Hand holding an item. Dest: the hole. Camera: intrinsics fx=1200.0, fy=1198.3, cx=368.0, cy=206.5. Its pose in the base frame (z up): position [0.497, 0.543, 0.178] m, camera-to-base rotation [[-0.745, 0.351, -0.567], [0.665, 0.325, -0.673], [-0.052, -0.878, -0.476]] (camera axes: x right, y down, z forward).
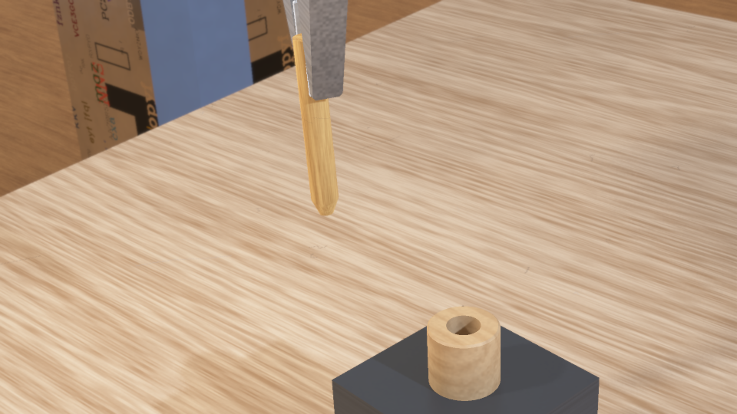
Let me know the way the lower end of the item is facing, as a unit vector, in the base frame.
[0.00, 0.05, -1.00]
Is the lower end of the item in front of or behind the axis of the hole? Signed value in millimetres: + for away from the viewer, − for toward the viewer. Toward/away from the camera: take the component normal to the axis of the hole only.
26.3
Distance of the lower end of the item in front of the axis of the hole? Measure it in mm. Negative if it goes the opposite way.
-26.3
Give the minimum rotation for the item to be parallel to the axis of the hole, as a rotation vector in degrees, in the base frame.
[-3, 0, 0]
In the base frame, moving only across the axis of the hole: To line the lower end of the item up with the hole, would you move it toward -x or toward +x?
-x
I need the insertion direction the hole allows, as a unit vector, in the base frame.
[0.00, 0.00, -1.00]
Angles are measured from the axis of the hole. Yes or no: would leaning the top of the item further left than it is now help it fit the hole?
no
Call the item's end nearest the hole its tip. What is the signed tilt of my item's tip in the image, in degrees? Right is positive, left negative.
2°
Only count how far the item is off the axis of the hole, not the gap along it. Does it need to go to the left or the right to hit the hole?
right
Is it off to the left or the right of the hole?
left
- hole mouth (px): (463, 325)
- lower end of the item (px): (326, 212)
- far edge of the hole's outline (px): (462, 315)
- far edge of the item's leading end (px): (326, 209)
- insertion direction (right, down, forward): [0.05, 0.88, 0.48]
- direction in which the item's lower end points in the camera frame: [0.08, 0.90, 0.44]
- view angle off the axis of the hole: 56°
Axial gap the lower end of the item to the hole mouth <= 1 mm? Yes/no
no
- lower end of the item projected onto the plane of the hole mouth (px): (330, 259)
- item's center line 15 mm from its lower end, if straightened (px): (321, 145)
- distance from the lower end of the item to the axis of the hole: 36.5 mm
